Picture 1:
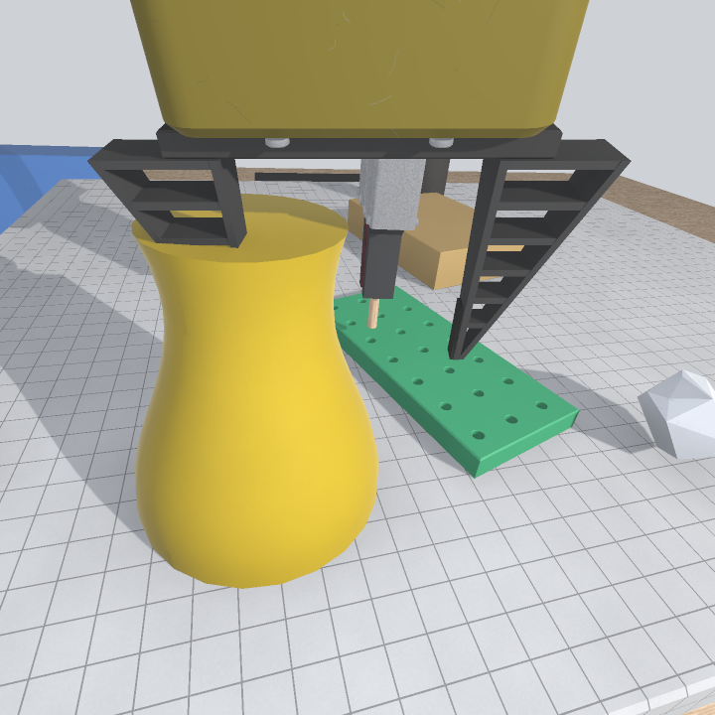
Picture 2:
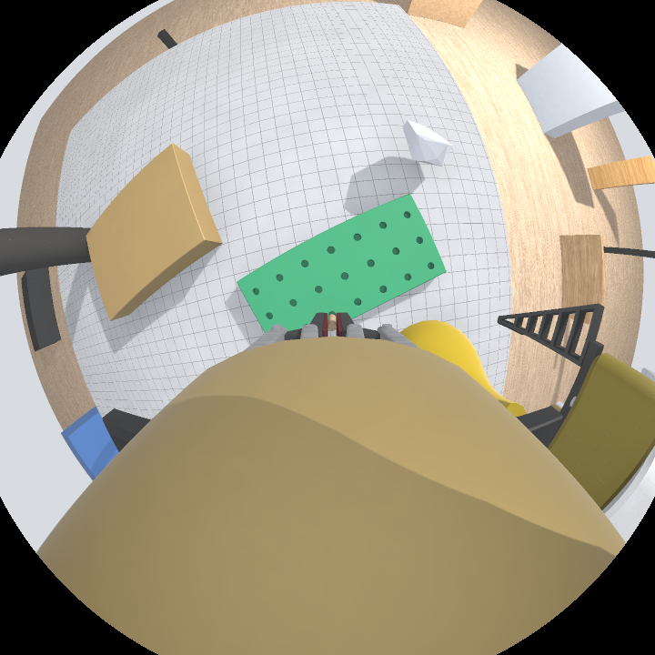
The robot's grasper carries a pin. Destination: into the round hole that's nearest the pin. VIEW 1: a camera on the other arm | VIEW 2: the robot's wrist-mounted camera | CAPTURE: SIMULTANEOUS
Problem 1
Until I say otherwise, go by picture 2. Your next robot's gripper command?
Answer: It's lined up and straight, so slide it straight in.
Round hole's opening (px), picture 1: [370, 340]
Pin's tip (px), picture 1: [371, 326]
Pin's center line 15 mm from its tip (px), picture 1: [374, 303]
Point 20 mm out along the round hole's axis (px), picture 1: [373, 311]
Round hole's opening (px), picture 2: [331, 315]
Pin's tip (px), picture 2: [331, 317]
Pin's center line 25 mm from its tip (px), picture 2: [332, 325]
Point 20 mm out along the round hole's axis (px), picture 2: [332, 320]
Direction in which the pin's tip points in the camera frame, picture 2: [0.02, -0.25, 0.97]
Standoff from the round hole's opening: 9.9 mm
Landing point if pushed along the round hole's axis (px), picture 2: [331, 315]
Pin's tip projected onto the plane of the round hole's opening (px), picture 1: [370, 340]
